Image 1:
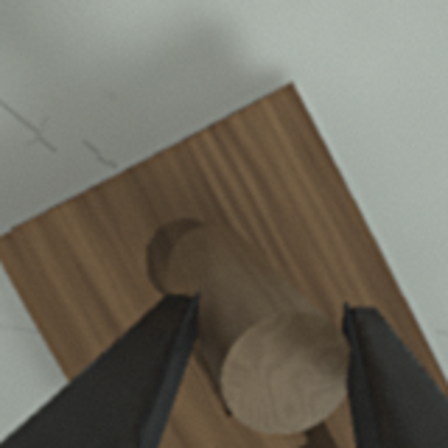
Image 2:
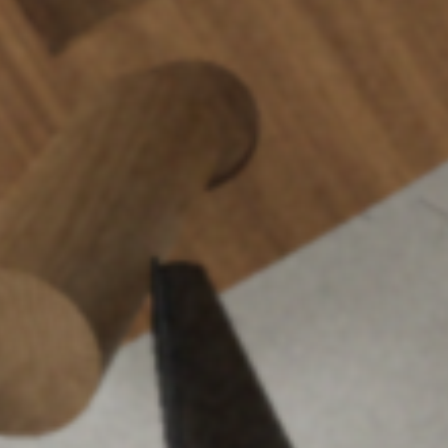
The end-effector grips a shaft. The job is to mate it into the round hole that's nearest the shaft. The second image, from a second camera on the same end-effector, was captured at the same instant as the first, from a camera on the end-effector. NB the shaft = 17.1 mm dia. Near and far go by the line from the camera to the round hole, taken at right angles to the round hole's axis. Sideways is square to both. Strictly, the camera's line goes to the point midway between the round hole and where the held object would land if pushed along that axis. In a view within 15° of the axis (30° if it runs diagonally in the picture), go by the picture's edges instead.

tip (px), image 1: (212, 267)
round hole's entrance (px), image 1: (187, 261)
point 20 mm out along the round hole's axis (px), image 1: (172, 291)
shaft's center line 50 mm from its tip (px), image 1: (282, 366)
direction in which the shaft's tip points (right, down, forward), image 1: [-0.17, -0.01, 0.99]
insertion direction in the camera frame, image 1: [0.11, -0.01, 0.99]
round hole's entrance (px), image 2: (187, 128)
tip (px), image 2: (144, 140)
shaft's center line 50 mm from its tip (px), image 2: (12, 339)
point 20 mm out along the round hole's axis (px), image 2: (202, 192)
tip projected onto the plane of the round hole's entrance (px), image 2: (143, 130)
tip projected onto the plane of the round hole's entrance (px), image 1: (214, 263)
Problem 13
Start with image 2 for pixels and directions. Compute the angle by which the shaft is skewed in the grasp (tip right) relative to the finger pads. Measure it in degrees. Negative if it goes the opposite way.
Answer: 16
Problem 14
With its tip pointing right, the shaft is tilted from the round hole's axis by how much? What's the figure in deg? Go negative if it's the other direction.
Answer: 16
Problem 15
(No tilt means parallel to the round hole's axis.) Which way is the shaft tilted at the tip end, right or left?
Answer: Right
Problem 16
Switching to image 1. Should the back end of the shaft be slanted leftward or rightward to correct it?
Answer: It should be slanted leftward.
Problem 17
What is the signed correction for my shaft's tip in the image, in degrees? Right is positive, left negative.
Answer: 15°
